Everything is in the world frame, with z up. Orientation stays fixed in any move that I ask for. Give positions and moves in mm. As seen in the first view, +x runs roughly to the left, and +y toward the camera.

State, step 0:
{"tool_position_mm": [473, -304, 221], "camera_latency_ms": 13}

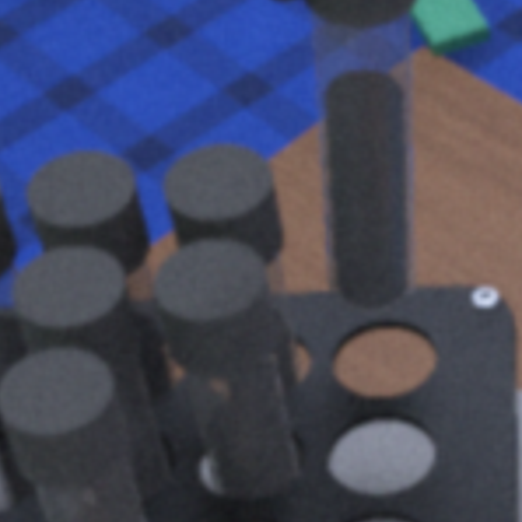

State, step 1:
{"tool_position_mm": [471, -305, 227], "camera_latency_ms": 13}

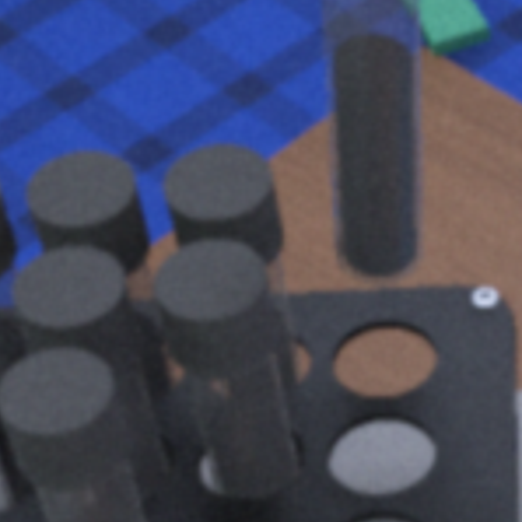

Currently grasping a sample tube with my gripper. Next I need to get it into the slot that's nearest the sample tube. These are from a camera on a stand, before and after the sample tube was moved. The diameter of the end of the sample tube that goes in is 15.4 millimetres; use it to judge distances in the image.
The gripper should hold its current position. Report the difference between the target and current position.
[0, 0, 0]
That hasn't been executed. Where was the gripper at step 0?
[473, -304, 221]
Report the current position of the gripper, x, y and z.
[471, -305, 227]
